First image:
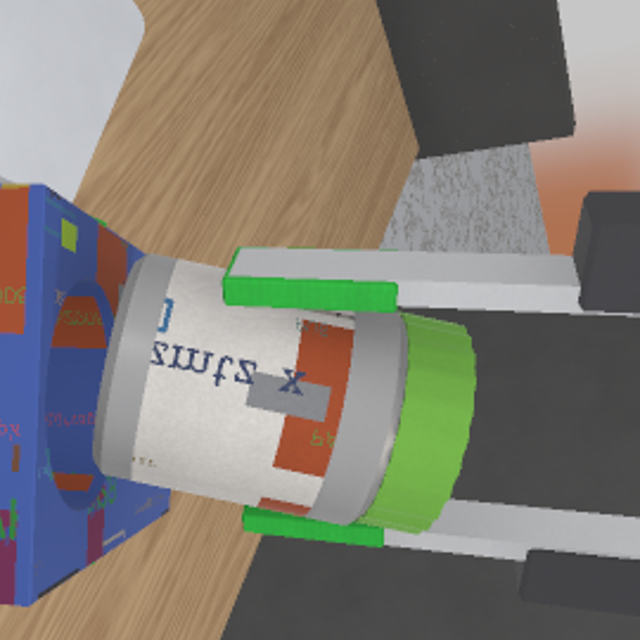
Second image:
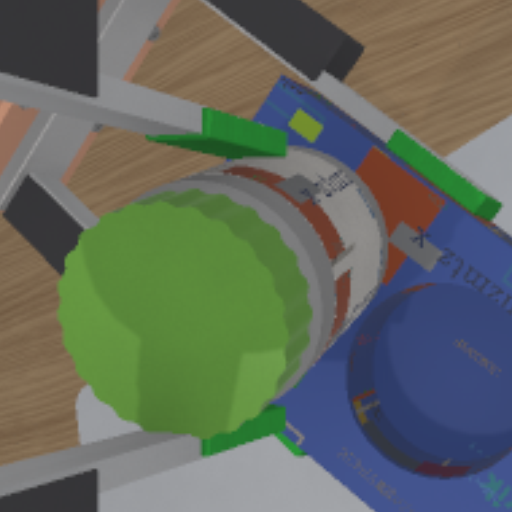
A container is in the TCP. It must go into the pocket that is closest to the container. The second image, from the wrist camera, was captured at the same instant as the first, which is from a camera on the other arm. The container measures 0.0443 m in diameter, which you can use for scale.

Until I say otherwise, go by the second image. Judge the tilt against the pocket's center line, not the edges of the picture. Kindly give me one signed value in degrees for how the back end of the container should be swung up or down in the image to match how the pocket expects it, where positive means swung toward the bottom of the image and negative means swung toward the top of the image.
-14.1°

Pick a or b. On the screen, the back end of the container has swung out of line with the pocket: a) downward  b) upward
a

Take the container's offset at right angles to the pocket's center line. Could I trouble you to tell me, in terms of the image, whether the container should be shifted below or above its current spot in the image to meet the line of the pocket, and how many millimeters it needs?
Below, 4.1 mm

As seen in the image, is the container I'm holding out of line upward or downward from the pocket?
upward

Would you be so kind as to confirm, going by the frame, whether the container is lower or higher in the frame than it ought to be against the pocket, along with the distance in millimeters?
Higher, 4.1 mm

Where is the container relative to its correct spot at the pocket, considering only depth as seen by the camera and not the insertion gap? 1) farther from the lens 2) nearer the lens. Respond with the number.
2

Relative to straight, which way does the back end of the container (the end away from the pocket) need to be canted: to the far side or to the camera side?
Far side
